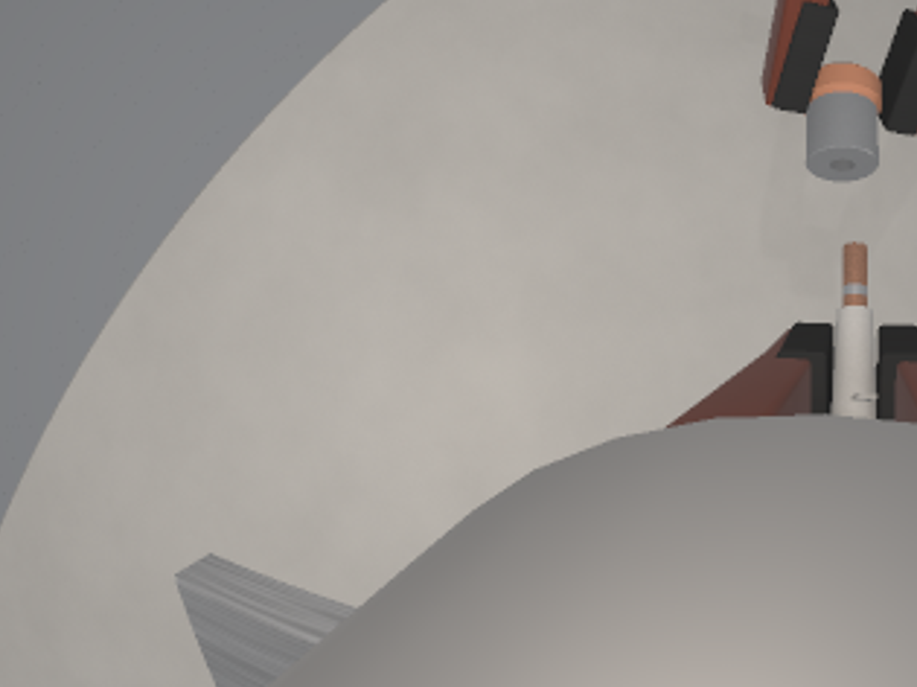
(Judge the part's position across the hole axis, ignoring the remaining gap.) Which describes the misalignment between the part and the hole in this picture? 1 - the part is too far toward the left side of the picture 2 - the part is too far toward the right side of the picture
2
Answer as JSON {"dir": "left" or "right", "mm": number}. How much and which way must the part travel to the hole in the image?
{"dir": "left", "mm": 3.0}
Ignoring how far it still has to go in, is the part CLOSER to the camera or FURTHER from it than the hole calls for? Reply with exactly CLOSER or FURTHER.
CLOSER
